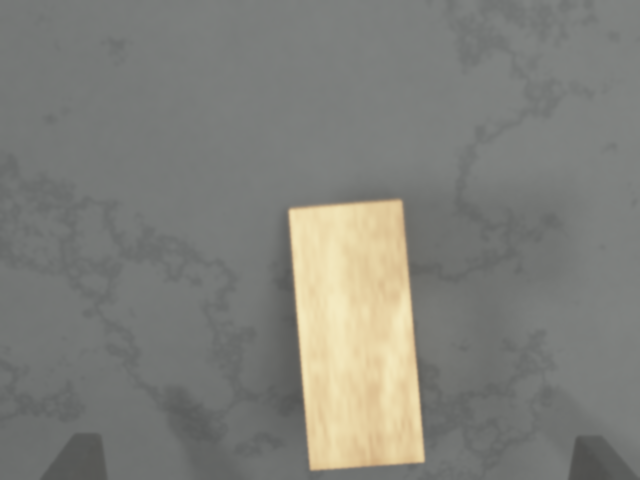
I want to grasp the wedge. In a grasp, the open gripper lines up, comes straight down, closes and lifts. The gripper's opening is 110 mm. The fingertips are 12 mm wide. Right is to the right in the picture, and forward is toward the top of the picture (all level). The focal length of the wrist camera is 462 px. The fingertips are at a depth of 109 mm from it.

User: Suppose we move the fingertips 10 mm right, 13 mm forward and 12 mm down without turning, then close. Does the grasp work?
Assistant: No

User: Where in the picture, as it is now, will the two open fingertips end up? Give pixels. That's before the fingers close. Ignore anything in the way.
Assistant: [160, 382] and [591, 384]

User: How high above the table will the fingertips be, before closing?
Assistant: 26 mm
